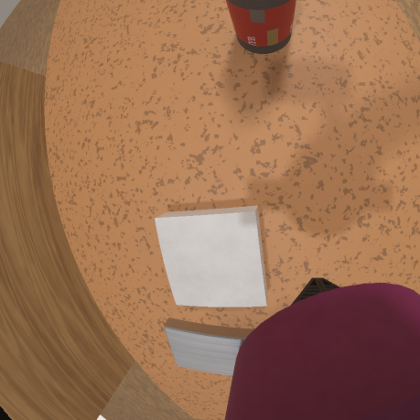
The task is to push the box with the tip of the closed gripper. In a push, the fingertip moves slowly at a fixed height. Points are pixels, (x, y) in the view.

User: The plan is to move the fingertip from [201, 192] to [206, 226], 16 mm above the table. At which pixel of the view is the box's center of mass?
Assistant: [213, 259]

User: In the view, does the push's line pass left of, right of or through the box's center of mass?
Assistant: Through it

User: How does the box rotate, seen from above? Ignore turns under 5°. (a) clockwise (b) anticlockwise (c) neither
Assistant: c
